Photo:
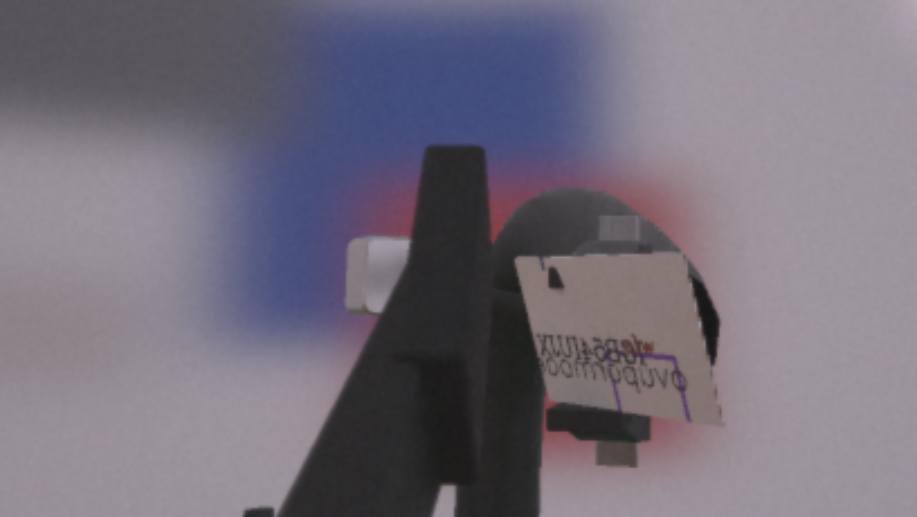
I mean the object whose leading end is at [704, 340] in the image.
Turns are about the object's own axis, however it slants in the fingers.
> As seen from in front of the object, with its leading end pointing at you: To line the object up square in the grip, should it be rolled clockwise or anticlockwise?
clockwise
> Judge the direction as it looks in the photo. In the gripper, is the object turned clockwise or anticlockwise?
anticlockwise
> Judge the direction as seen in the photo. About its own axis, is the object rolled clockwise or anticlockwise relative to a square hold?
anticlockwise
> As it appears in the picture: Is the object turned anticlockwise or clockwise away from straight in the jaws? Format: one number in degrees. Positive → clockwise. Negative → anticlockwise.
-18
